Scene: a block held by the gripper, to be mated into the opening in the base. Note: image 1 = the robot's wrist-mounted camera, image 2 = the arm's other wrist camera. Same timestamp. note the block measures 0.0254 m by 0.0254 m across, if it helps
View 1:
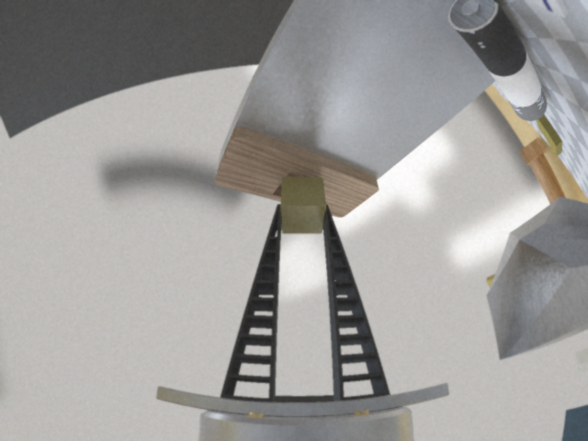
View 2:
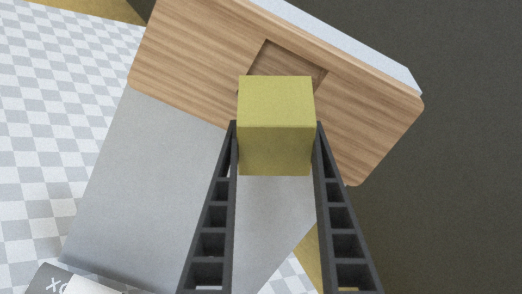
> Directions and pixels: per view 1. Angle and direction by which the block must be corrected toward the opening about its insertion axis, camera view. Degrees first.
27° clockwise
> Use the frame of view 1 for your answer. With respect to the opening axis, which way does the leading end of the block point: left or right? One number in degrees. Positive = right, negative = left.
0
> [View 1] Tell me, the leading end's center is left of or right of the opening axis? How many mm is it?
Right, 2.6 mm
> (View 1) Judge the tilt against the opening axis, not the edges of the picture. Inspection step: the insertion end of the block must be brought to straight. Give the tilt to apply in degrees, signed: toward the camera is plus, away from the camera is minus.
13°
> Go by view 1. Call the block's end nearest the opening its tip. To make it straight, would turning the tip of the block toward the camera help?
Yes
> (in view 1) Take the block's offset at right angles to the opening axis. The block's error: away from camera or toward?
Toward the camera.
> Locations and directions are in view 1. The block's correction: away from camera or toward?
Away from the camera.
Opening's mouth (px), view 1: (298, 189)
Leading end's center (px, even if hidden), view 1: (301, 191)
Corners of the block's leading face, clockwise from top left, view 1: (283, 177), (321, 177), (318, 205), (283, 204)
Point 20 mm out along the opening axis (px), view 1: (298, 214)
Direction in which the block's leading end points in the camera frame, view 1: [0.00, -0.74, 0.67]
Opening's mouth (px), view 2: (280, 84)
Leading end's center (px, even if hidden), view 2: (273, 101)
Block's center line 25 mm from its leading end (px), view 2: (275, 151)
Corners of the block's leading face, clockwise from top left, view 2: (240, 75), (309, 76), (303, 125), (241, 124)
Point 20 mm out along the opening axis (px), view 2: (281, 110)
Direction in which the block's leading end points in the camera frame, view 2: [0.00, -0.74, 0.67]
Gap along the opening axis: 5.5 mm
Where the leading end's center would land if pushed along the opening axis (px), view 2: (273, 94)
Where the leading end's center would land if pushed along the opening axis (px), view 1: (301, 185)
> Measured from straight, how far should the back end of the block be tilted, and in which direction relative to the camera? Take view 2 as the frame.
13°, toward the camera
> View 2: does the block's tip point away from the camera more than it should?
no
